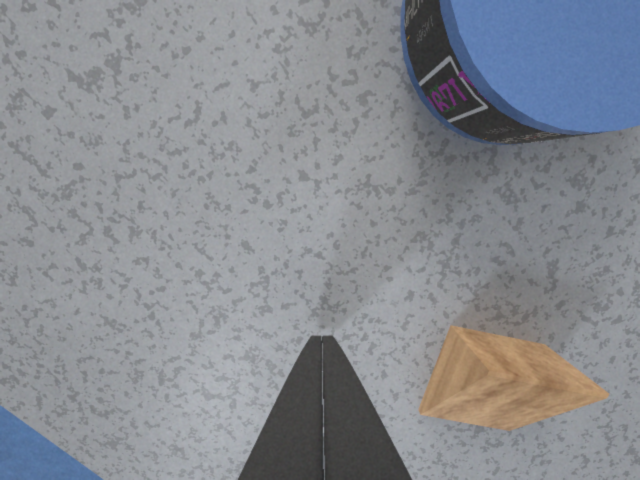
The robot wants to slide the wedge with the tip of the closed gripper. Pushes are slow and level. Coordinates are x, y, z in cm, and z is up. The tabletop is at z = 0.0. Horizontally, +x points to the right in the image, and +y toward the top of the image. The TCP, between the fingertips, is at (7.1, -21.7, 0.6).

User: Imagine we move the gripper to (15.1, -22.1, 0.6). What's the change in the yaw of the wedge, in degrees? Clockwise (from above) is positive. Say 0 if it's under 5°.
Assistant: 40
